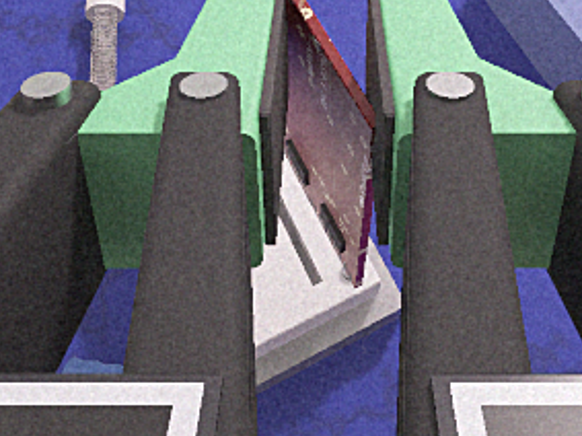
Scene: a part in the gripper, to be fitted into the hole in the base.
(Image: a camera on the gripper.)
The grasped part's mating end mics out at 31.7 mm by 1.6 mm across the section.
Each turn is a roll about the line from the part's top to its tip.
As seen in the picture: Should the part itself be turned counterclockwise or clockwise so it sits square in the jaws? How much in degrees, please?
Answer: clockwise, 27°
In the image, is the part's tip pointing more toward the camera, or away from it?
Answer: away
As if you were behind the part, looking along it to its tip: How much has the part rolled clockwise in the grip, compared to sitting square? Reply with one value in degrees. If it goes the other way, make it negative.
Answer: -27
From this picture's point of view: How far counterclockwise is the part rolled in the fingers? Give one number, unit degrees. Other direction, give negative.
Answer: 27
